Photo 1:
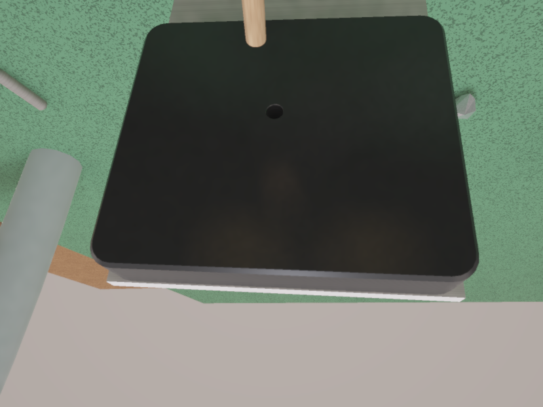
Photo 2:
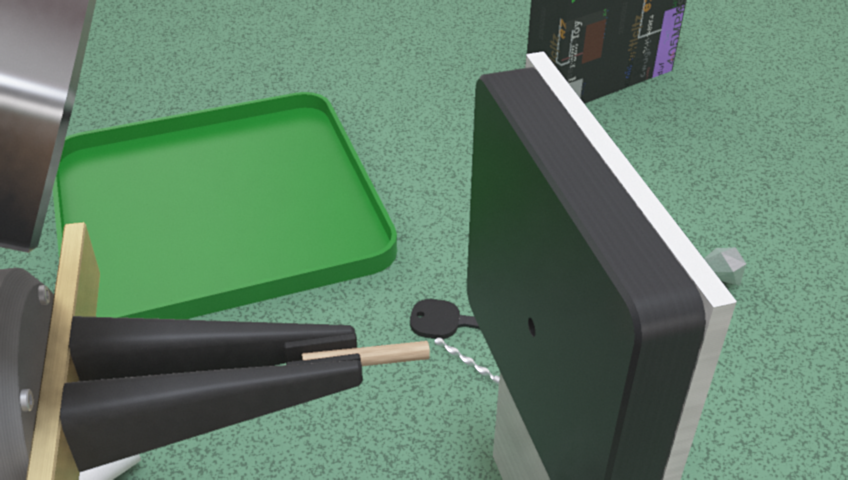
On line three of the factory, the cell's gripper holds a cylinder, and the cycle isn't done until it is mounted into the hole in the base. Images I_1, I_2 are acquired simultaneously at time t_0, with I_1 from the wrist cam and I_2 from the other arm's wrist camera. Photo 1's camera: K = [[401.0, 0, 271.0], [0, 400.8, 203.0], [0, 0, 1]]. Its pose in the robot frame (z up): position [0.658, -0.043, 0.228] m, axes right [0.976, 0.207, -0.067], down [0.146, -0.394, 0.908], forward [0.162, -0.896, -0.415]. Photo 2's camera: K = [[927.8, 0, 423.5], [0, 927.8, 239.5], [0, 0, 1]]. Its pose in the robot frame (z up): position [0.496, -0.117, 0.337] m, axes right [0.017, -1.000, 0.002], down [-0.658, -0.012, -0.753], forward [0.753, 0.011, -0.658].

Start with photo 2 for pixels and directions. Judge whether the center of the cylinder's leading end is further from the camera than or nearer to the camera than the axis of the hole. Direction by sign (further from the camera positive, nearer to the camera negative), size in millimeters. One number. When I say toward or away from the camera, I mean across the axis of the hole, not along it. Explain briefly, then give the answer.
Photo 2: leading end at [427, 350], hole at [531, 327]
Photo 1: leading end at [256, 38], hole at [274, 111]
Let g be the gap along the axis, d the offset away from photo 2's camera, and s the offset downward in photo 2
s ≈ 0.1 mm
In photo 2 it looks 28.4 mm out along the axis: 0.95 g + 0.3 d = 28.4
In photo 1 it looks -2.1 mm across the axis (right is positive): 0.78 d - 0.63 s = -2.1
Solving: g = 30.7 mm, d = -2.6 mm
Answer: -2.6
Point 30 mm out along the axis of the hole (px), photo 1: [264, 34]
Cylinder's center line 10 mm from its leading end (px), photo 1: [253, 5]
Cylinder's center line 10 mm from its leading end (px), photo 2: [390, 354]
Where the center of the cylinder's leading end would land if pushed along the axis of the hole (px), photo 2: [534, 326]
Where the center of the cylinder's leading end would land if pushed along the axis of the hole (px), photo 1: [268, 116]
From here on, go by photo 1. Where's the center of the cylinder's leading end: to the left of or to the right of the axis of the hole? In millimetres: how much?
2.1 mm left
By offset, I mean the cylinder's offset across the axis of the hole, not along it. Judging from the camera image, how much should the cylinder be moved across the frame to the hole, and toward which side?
2.1 mm toward the right
